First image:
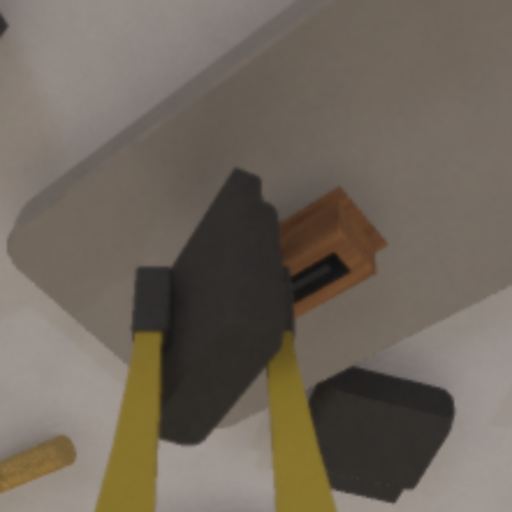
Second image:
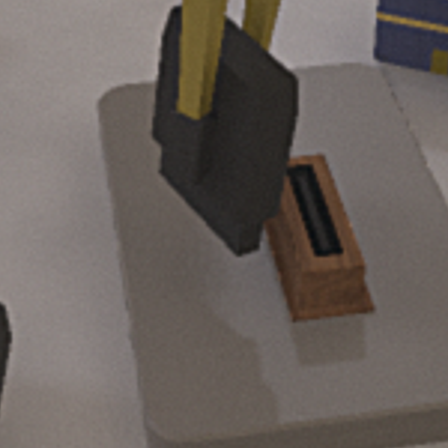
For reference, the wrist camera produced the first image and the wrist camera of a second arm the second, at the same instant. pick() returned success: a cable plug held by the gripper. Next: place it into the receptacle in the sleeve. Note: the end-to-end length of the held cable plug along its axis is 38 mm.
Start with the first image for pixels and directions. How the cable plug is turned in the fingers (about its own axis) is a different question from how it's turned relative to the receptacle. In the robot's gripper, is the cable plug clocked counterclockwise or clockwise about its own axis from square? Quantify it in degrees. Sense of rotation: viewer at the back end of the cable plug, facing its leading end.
27° clockwise
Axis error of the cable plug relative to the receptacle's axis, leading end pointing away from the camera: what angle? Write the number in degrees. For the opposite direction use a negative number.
-7
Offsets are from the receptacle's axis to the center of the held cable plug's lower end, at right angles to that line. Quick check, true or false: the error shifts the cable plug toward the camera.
True
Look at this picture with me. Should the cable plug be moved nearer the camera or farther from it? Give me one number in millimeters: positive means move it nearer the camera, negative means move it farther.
-16.4 mm
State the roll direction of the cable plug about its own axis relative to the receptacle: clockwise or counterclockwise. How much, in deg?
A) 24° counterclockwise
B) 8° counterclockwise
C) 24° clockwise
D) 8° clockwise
A
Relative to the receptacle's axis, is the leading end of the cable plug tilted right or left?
Left
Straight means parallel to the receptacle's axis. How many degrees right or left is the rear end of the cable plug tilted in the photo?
6° right.
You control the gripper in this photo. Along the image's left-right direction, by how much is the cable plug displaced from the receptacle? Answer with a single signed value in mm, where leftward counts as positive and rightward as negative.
+14.5 mm
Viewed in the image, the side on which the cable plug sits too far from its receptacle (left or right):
Left
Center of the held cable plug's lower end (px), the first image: (210, 229)
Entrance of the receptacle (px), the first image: (279, 298)
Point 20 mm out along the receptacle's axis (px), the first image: (275, 367)
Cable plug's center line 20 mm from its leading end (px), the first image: (211, 306)
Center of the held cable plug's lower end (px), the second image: (207, 211)
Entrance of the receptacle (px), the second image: (313, 208)
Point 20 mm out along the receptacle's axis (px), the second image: (316, 126)
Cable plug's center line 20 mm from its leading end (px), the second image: (219, 127)
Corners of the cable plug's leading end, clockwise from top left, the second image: (157, 173), (179, 167), (259, 251), (236, 258)
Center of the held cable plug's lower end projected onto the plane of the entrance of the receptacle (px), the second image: (207, 218)
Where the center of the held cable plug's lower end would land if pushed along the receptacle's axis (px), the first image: (211, 223)
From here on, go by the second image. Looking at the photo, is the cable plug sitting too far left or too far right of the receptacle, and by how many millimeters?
Too far left, 21.6 mm
